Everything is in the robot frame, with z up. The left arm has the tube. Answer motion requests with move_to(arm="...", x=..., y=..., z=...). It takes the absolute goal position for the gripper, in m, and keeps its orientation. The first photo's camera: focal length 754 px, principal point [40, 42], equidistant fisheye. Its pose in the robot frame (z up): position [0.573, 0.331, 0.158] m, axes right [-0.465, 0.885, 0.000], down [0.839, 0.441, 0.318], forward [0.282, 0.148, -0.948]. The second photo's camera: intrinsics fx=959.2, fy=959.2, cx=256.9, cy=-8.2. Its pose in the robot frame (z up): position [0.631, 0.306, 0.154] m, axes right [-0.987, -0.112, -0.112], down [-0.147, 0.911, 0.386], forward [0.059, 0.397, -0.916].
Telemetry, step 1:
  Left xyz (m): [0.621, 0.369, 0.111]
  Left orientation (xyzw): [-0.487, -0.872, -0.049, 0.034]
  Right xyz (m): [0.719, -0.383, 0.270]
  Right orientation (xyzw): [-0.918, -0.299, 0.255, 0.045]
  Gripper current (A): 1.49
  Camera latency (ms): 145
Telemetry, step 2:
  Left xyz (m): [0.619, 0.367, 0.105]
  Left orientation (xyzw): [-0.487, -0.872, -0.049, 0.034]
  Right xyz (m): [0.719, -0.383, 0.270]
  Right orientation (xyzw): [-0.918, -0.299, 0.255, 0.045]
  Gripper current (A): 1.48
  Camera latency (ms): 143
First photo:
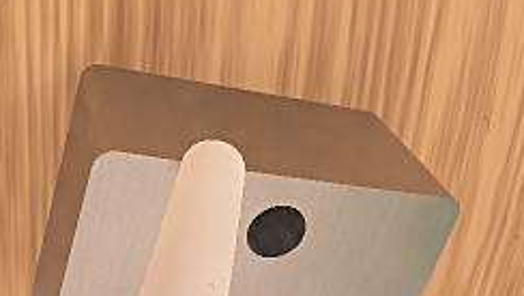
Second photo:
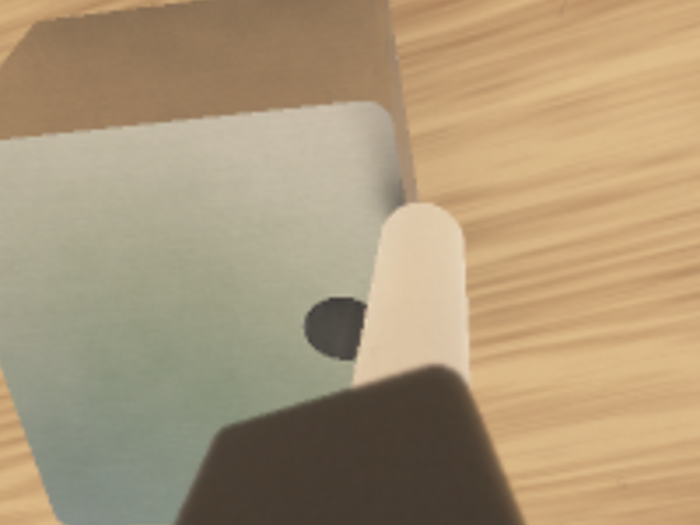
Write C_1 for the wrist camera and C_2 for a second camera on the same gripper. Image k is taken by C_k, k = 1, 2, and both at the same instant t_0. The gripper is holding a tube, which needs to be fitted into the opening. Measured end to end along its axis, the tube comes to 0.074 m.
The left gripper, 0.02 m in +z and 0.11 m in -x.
move_to(arm="left", x=0.509, y=0.367, z=0.125)

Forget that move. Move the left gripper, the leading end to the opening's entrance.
move_to(arm="left", x=0.627, y=0.388, z=0.100)
